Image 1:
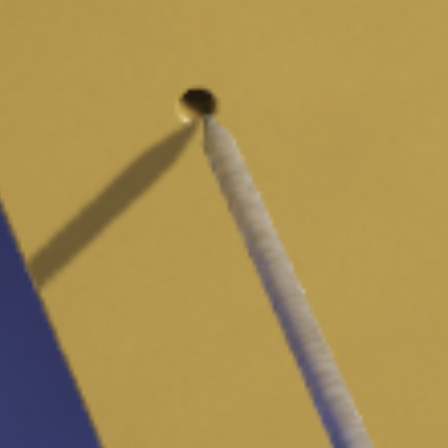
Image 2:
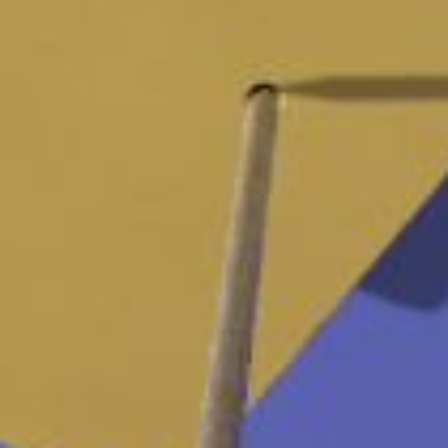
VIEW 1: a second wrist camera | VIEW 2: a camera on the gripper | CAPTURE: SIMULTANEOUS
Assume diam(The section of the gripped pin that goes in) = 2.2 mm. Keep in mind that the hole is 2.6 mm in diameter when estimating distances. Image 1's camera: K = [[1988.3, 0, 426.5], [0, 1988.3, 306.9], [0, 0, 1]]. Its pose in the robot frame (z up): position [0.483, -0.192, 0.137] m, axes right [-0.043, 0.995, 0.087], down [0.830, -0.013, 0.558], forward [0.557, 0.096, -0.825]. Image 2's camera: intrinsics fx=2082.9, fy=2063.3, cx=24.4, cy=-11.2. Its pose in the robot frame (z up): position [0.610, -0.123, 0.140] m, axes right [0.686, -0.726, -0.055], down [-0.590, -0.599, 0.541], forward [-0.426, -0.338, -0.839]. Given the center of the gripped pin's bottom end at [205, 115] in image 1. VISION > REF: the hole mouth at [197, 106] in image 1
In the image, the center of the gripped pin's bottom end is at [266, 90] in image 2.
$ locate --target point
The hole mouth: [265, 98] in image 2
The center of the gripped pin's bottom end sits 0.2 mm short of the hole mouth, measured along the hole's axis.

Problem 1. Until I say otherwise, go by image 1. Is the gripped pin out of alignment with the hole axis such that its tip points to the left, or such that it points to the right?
left
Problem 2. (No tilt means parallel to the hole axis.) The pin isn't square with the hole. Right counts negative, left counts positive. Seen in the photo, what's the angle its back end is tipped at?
-15°
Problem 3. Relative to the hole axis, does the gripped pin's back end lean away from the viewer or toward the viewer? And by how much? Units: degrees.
away, 7°
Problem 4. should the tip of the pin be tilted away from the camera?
yes
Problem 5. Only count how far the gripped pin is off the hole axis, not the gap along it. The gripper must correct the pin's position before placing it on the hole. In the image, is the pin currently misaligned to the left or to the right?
To the right
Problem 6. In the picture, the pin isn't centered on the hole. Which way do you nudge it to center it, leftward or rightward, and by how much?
Leftward, 0.6 mm
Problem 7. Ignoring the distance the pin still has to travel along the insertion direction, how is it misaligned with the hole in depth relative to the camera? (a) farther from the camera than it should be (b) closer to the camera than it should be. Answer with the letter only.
a
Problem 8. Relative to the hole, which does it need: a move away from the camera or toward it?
toward
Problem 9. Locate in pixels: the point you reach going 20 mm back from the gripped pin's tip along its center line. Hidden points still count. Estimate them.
[284, 291]
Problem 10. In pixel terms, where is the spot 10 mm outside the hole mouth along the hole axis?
[195, 177]
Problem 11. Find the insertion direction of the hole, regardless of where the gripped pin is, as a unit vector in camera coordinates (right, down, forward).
[-0.09, -0.56, 0.83]
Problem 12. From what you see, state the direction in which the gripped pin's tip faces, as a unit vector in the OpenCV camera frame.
[-0.33, -0.63, 0.70]
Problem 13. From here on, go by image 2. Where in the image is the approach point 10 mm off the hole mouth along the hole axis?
[271, 179]
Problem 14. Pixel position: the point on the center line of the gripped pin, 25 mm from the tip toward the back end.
[248, 224]
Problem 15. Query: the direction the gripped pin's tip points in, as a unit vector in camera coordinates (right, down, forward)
[0.15, -0.30, 0.94]
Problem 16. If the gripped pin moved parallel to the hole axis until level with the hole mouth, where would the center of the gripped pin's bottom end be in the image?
[265, 89]
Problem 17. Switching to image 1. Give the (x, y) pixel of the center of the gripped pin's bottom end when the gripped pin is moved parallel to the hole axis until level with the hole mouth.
[205, 114]
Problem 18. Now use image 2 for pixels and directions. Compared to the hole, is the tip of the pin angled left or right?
Right.
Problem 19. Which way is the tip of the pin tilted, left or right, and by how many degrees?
Right, 4 degrees
